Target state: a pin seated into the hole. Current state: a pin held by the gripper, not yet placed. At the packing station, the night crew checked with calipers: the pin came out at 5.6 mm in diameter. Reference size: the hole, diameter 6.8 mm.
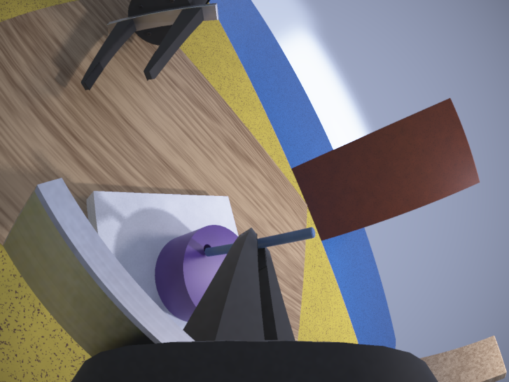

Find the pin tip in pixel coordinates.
(207, 252)
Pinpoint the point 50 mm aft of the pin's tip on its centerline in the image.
(276, 240)
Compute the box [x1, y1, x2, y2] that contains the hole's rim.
[204, 244, 211, 254]
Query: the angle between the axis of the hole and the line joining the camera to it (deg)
44 degrees
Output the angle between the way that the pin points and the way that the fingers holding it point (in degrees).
66 degrees
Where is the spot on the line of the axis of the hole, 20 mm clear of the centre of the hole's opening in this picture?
(230, 242)
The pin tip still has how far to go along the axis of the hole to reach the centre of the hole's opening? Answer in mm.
1.7 mm
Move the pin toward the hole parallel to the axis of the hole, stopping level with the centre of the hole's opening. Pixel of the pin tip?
(205, 252)
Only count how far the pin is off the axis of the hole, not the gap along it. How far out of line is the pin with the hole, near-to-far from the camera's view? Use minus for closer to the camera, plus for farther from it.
-3.2 mm
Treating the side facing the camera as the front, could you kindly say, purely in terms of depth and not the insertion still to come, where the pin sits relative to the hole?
In front of it
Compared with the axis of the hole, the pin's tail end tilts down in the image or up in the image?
Down
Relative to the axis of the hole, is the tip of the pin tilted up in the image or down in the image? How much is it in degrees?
Up, 5 degrees
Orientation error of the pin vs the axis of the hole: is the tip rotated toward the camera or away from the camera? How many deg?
Toward, 4 degrees
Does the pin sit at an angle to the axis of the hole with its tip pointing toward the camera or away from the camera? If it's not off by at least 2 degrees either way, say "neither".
Toward
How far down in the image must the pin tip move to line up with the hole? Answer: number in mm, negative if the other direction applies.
-1.8
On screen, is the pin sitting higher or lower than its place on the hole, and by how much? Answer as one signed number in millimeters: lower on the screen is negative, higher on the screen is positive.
-1.8 mm
